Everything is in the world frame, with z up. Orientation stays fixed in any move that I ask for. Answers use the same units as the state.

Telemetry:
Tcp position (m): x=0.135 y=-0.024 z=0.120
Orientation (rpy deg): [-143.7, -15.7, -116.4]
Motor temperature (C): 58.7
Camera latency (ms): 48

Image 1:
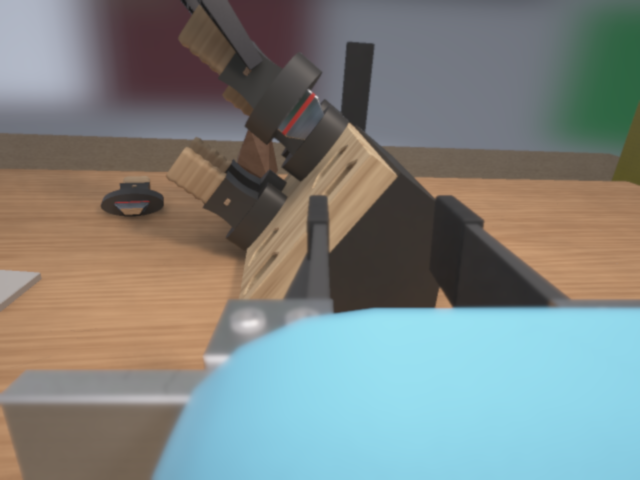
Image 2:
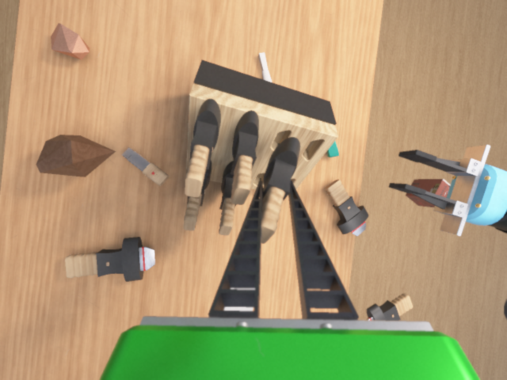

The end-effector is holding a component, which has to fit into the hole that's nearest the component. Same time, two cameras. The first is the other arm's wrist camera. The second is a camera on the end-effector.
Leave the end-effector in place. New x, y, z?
x=0.135 y=-0.024 z=0.120

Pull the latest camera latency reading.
48 ms
